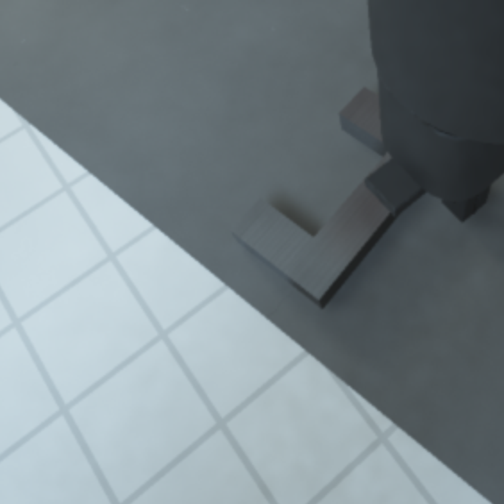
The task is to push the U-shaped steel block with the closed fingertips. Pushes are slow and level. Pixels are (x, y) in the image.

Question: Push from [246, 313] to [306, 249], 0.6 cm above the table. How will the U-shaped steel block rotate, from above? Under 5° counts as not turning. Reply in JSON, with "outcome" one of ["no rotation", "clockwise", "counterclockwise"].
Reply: {"outcome": "no rotation"}
